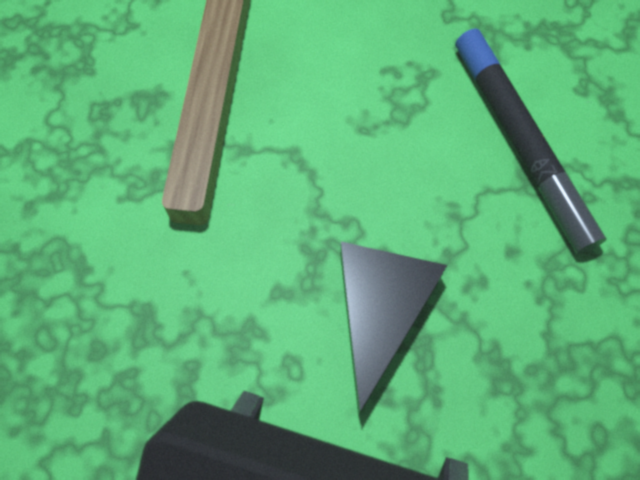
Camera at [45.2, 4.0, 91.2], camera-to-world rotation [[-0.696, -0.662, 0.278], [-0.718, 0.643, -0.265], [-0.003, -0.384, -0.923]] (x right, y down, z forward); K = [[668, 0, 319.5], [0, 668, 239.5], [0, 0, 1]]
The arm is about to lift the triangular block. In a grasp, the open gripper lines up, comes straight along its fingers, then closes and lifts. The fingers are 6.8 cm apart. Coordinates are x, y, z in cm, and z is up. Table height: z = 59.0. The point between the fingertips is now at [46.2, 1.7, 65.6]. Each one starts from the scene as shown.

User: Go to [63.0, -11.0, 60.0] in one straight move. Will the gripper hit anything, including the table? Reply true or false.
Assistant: true

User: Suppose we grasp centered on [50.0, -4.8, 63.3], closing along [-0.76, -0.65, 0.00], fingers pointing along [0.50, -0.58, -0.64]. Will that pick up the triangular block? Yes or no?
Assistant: No

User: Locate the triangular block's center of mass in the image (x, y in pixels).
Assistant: [381, 308]

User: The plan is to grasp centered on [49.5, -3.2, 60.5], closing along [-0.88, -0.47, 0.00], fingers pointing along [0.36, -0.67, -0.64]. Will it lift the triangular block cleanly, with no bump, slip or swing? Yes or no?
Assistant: Yes

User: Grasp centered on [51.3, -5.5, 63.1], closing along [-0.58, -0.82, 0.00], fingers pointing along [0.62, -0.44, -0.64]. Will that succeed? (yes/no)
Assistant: no

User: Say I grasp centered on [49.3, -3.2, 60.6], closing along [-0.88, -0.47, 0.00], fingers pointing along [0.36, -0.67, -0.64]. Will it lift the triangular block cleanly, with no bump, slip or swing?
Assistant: Yes
